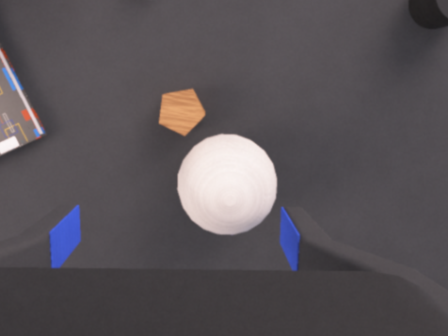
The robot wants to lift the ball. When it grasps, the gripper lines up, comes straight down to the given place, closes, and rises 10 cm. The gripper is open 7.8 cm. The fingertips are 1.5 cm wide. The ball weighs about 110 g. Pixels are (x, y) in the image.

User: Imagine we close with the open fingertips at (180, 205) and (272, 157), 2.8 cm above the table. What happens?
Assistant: It's held firmly, and lifts cleanly.
